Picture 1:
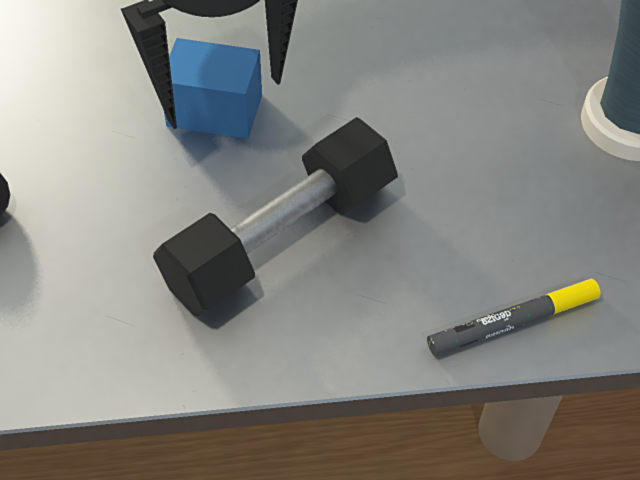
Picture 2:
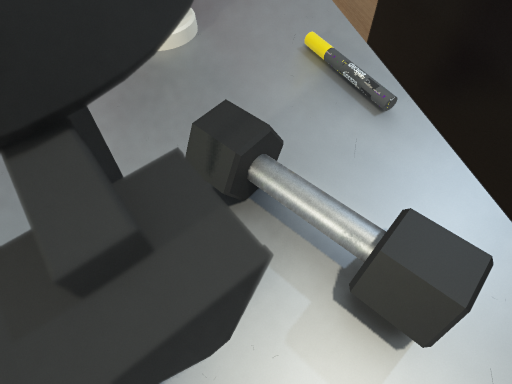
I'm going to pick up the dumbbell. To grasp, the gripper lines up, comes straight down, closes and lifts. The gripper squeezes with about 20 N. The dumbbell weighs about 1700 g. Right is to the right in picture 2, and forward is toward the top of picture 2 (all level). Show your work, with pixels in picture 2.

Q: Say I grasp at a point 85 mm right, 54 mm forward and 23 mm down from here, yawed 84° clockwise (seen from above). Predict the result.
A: Open fingertips: (267, 243) and (356, 159)
Their height above the table: 39 mm
Way in: clear.
The fingers overlap it by 3 mm from their tips.
They meet a corner or a slope.
That's too steep for friction to hold.
Answer: It slips out of the fingers as they lift.
